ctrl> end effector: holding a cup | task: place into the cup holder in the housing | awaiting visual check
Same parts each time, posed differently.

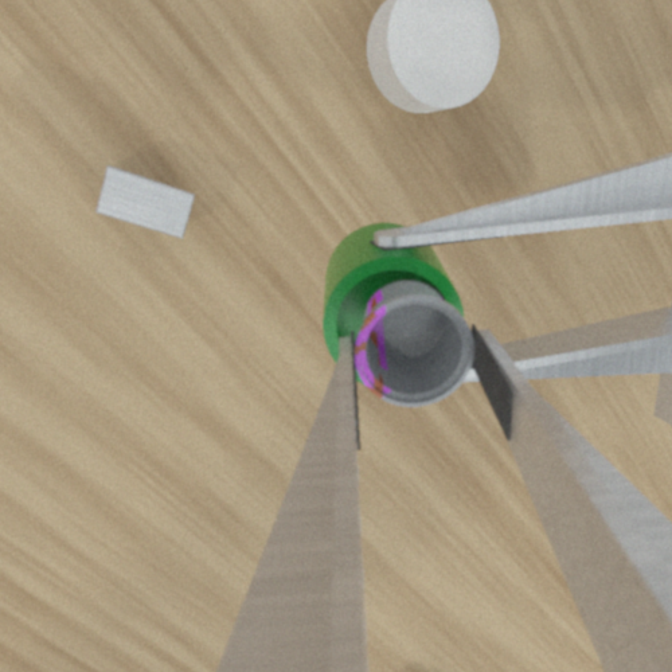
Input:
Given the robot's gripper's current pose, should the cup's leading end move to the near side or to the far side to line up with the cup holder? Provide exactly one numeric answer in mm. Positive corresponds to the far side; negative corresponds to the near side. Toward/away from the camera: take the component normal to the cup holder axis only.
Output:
0

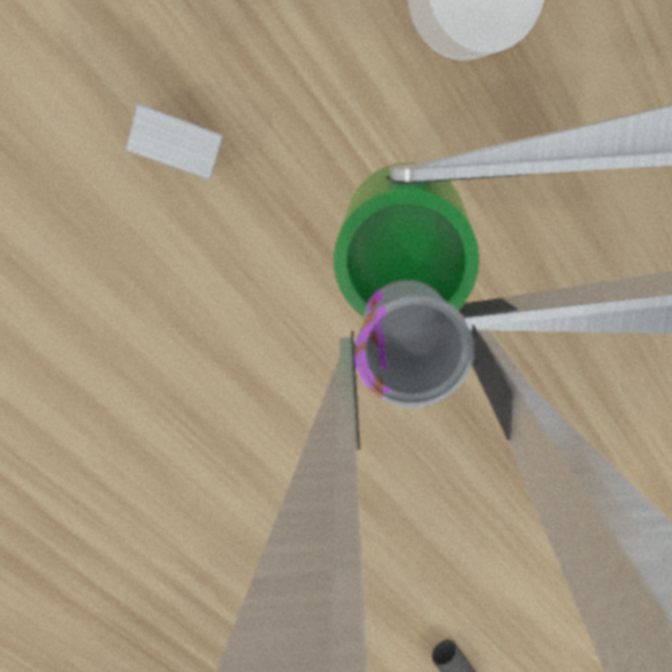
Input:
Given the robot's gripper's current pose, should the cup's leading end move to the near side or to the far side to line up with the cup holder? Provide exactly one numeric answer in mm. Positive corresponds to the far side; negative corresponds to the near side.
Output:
-15

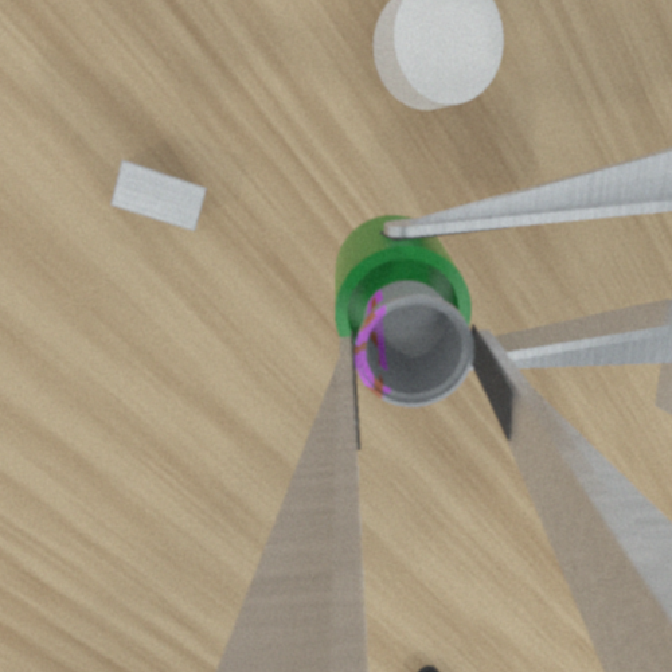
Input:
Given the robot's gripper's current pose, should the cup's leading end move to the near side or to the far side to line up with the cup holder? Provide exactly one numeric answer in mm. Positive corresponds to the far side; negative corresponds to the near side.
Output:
0

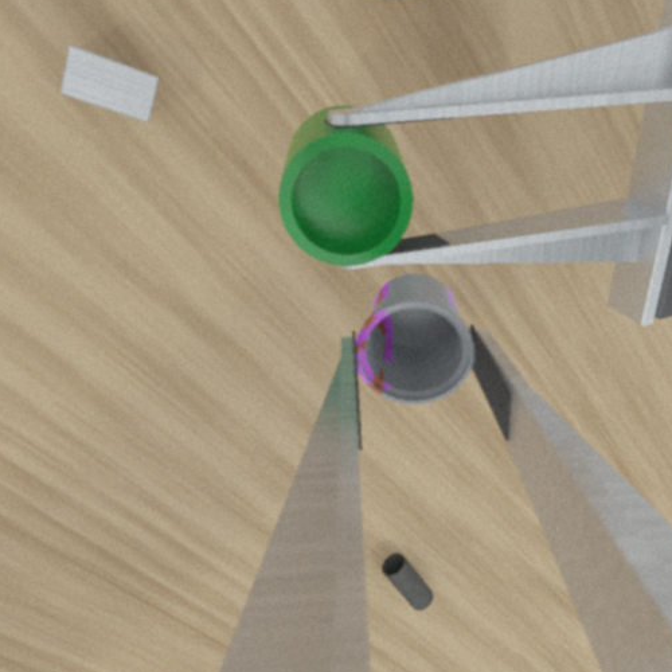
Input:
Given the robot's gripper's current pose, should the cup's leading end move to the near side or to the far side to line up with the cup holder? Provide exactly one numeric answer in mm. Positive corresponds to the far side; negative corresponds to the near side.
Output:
-24

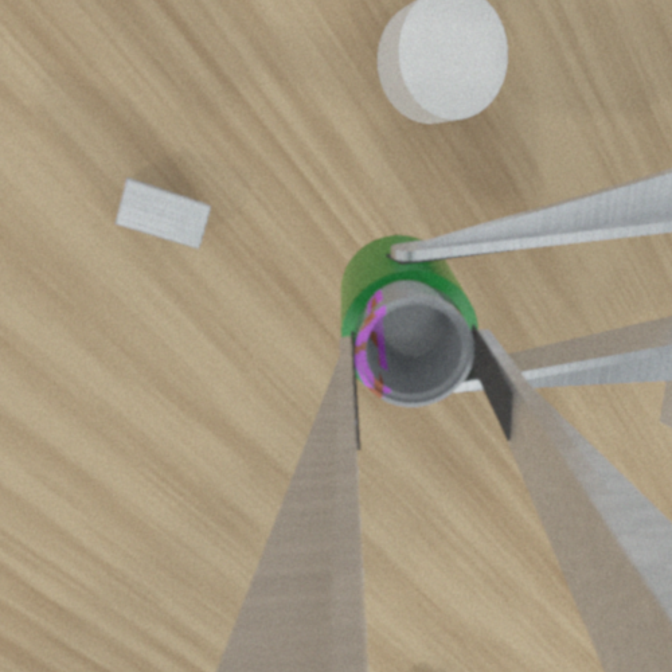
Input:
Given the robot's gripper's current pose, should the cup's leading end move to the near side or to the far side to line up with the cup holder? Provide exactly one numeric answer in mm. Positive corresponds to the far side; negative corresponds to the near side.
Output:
6

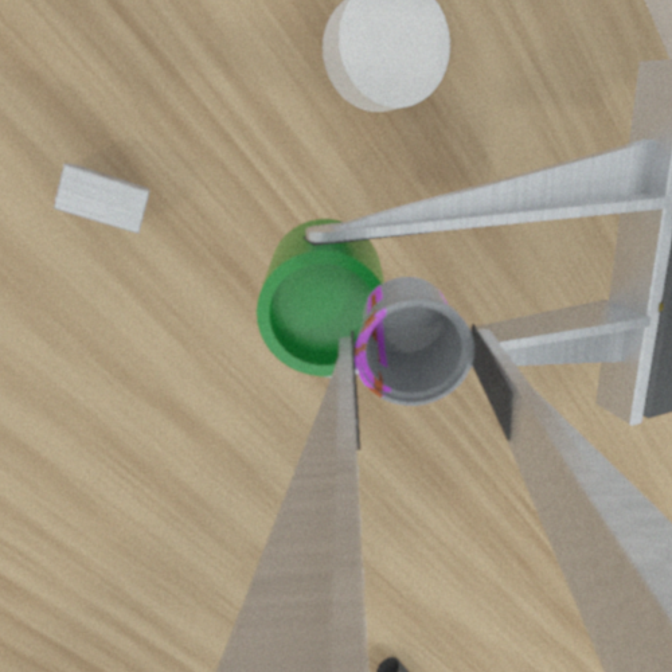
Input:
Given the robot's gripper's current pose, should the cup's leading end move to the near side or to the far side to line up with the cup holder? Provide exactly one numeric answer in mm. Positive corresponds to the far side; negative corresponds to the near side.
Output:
2

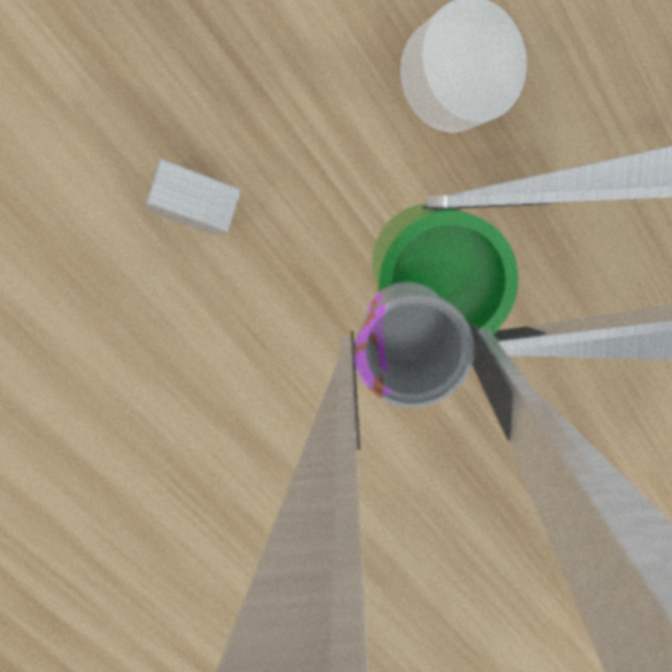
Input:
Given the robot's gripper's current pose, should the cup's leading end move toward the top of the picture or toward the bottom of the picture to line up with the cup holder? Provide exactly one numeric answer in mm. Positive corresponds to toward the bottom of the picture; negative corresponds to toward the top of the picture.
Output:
-10

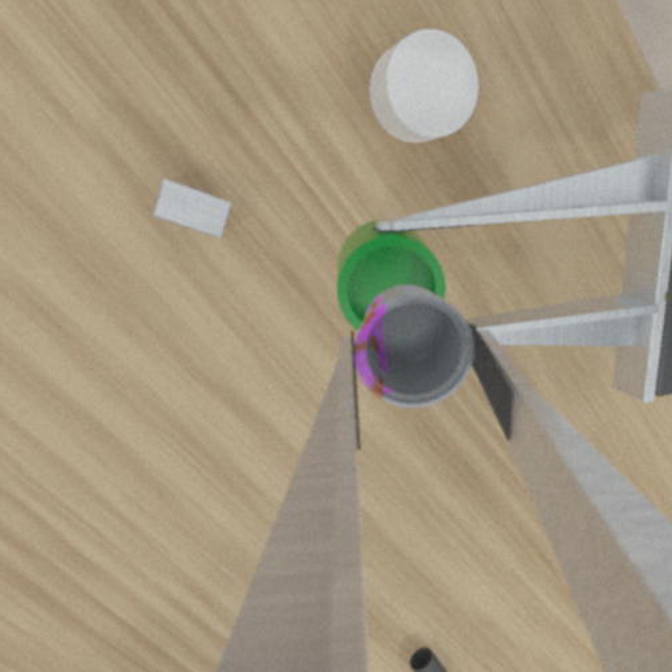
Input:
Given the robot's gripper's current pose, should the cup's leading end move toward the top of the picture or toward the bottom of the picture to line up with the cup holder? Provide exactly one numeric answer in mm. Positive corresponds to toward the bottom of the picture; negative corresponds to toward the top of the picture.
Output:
3
